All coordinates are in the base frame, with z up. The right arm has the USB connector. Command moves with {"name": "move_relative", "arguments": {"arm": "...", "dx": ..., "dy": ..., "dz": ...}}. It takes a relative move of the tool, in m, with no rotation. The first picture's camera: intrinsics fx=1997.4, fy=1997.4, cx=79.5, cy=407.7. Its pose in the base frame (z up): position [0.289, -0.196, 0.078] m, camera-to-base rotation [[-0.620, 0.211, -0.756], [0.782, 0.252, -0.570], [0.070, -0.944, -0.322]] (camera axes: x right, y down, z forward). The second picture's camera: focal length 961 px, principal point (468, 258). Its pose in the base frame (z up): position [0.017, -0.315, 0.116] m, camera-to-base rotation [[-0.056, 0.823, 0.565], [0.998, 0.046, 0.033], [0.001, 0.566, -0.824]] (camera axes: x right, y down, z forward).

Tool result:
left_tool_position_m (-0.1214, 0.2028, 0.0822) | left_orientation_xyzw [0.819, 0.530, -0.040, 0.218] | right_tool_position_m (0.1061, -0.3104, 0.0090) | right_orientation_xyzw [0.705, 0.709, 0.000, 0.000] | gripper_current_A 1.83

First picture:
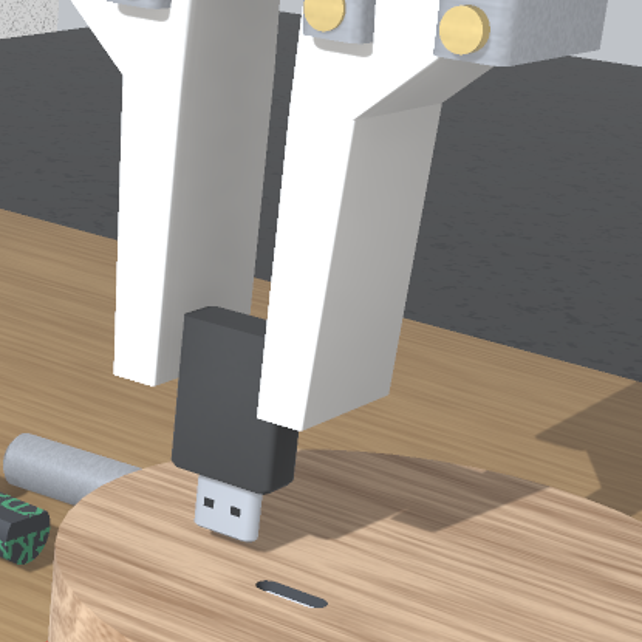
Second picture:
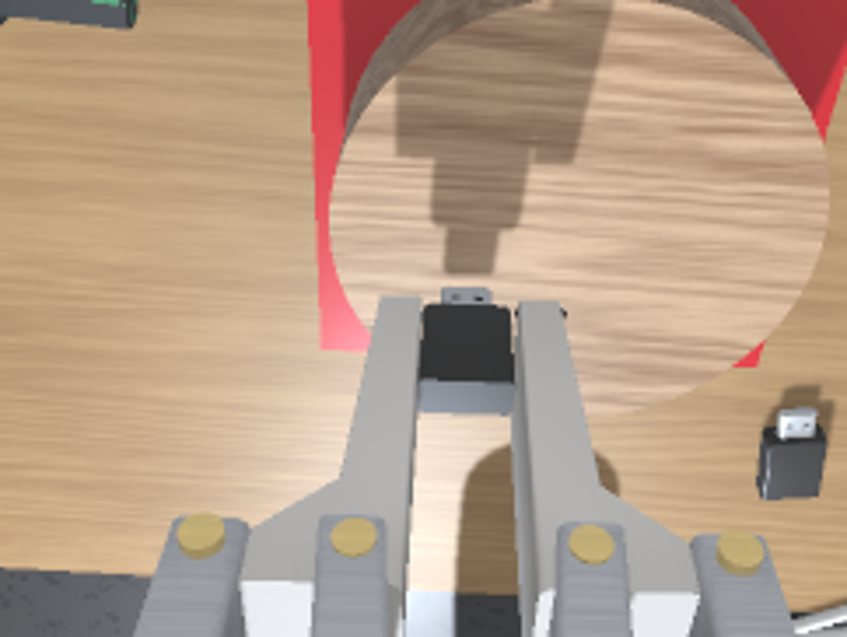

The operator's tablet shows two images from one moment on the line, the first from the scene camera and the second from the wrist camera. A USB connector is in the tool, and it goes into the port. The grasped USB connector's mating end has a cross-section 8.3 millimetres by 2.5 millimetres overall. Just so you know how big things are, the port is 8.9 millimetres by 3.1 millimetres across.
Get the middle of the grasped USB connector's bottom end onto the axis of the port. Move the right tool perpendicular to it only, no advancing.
{"name": "move_relative", "arguments": {"arm": "right", "dx": 0.0053, "dy": 0.0126, "dz": 0.0000}}
